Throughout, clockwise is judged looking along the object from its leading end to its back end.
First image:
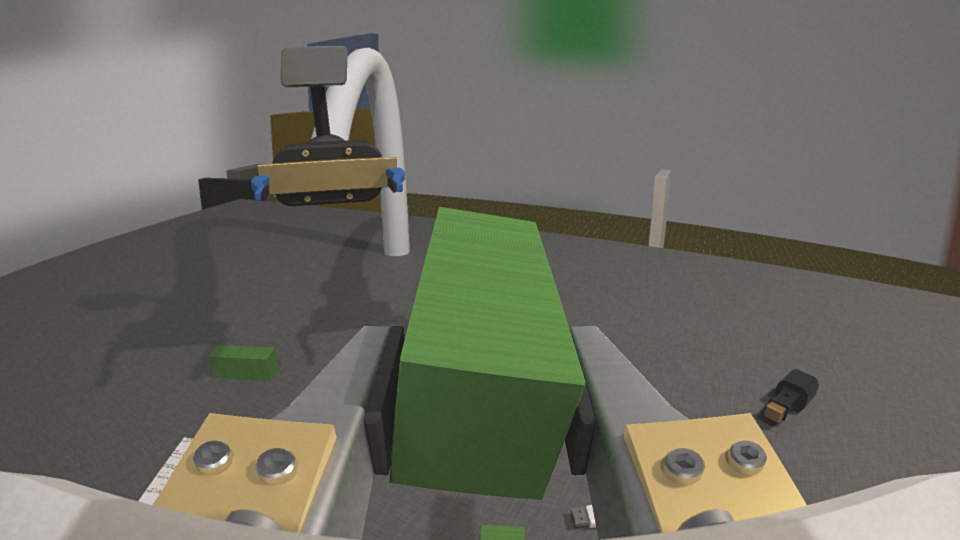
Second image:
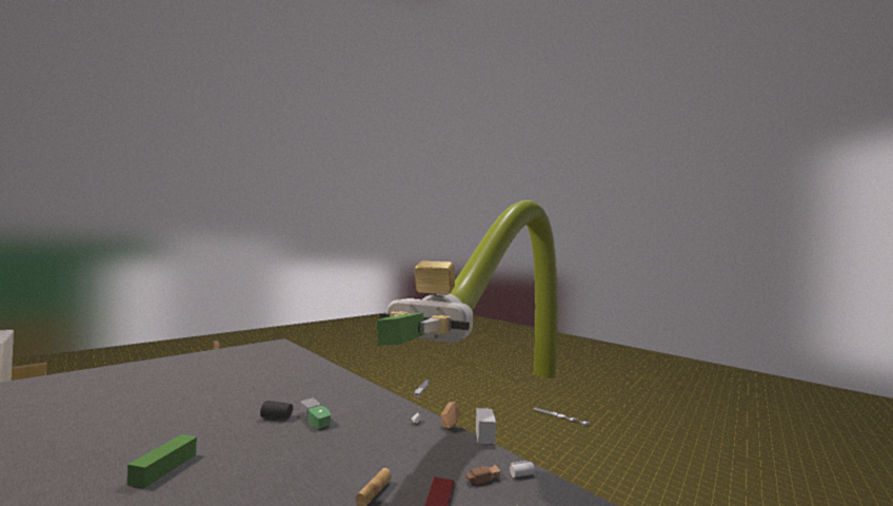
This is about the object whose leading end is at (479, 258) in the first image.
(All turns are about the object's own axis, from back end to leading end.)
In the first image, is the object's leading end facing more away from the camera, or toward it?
Away

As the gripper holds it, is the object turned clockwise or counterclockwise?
Counterclockwise

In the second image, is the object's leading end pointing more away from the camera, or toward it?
Toward
